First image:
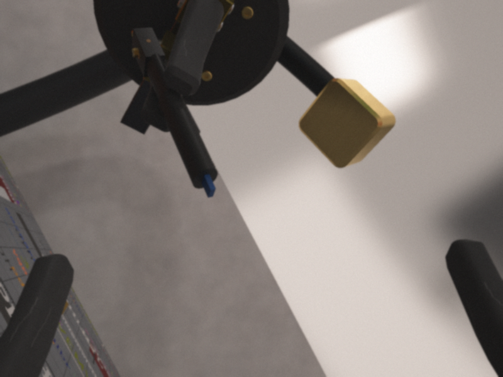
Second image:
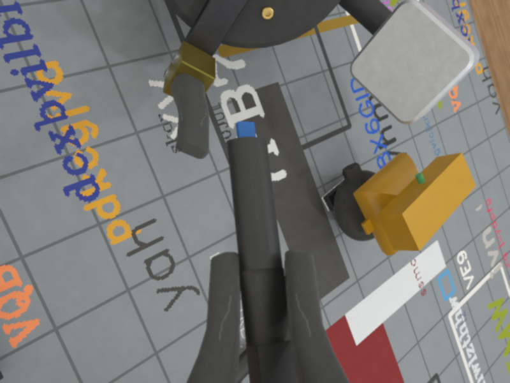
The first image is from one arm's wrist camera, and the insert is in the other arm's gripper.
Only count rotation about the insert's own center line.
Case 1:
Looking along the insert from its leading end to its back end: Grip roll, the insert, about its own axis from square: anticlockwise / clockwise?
anticlockwise
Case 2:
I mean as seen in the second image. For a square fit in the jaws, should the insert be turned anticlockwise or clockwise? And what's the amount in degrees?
23° anticlockwise
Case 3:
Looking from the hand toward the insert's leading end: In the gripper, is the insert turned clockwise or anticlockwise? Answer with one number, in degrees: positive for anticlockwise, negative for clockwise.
-23
